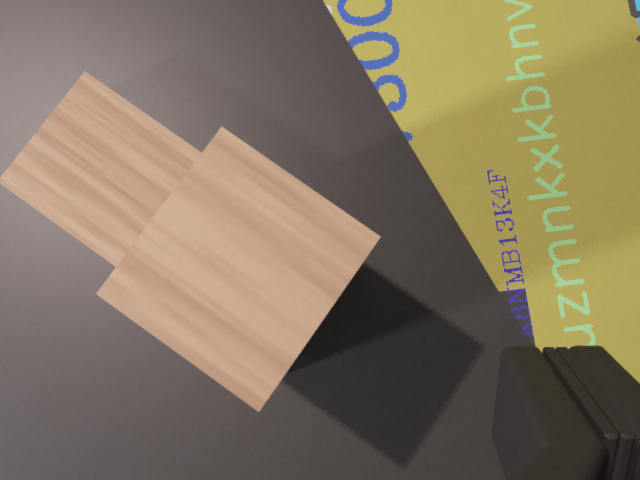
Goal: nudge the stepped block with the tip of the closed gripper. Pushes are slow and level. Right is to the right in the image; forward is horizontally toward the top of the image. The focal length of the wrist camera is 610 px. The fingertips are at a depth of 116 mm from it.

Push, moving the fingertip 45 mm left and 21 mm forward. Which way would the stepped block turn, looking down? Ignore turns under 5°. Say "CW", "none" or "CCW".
none

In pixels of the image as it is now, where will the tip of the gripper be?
(311, 284)

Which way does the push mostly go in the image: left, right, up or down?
left

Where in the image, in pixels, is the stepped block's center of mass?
(219, 251)

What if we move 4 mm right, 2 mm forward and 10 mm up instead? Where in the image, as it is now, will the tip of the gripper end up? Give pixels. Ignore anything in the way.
(594, 392)

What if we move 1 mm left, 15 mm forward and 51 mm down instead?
(468, 316)

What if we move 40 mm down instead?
(486, 375)
